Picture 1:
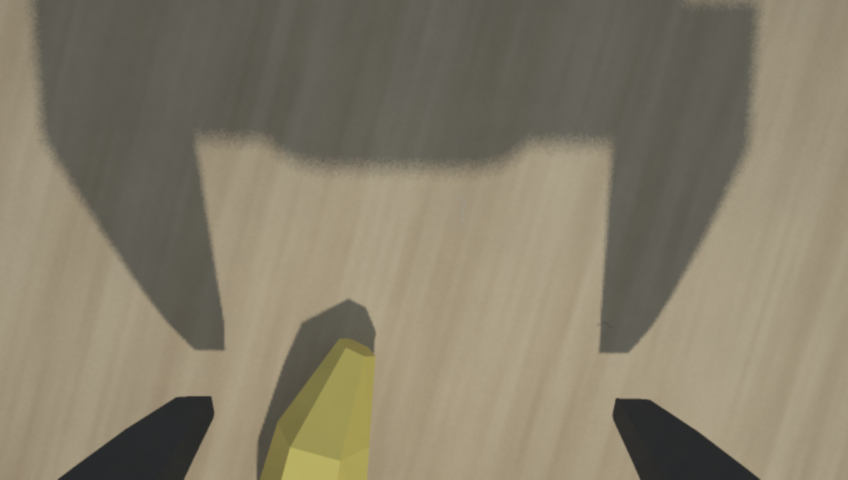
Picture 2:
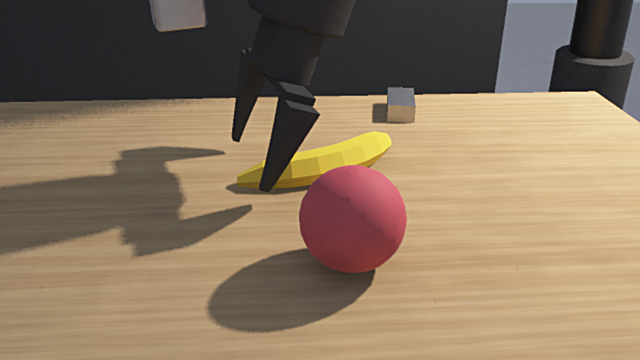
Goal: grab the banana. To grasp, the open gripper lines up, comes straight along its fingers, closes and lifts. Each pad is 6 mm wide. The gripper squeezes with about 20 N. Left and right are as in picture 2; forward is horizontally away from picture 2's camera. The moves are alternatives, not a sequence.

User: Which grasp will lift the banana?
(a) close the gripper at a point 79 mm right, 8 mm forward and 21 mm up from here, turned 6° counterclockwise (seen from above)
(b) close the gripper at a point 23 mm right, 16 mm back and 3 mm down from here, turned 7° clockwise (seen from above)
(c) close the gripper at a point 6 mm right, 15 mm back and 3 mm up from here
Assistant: (b)

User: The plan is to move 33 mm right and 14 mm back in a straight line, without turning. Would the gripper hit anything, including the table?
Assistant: No.

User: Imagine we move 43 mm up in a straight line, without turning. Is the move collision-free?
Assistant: Yes
